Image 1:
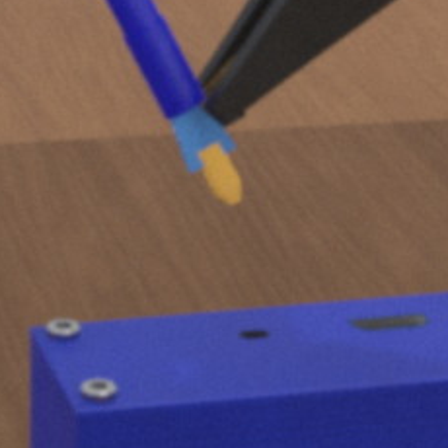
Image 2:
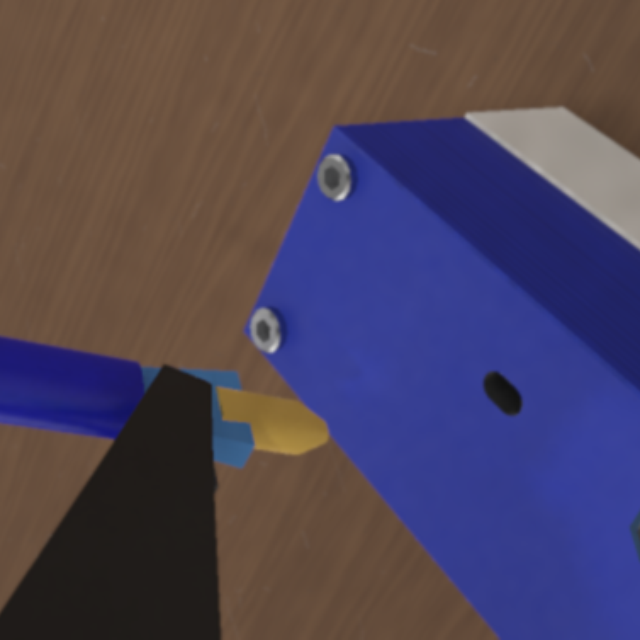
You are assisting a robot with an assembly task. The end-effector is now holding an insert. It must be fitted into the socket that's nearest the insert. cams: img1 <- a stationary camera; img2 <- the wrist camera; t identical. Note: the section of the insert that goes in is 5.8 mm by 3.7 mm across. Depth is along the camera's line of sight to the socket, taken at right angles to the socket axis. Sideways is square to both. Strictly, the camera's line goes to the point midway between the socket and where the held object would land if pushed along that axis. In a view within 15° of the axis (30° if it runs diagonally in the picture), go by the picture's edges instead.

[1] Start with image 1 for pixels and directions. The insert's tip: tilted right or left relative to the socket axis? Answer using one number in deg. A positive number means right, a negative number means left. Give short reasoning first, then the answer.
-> Tip at [235, 201]
30 mm back along its center line: [166, 71]
If it were straight, that would be at [240, 53]
The difference has a component of 73.2 px left
At about 5.31 px/mm, that's 73.2 / 5.31 = 13.8 mm
Its back end leans asin(13.8 / 30) = 27° that way, so its tip points right
Answer: 27
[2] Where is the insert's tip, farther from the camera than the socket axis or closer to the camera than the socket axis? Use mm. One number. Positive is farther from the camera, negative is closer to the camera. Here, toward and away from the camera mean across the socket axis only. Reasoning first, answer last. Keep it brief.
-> Image 1: tip at [235, 201], socket at [254, 334]
Image 2: tip at [323, 431], socket at [502, 393]
Let g be the gap along the axis, d the offset away from image 1's camera, and s the offset to the right in image 1
s ≈ -4.7 mm
In image 1 it looks 25.5 mm out along the axis: 0.92 g + 0.4 d = 25.5
In image 2 it looks 19.1 mm out along the axis: 0.6 g - 0.79 d - 0.12 s = 19.1
Solving: g = 28.5 mm, d = -1.8 mm
Answer: -1.8
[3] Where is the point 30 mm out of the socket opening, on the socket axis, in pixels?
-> [260, 192]
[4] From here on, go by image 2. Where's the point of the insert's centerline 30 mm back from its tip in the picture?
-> [47, 385]
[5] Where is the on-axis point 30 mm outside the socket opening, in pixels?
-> [344, 472]
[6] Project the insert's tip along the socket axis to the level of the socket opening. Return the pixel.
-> [474, 366]
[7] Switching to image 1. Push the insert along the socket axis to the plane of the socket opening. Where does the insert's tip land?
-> [230, 336]
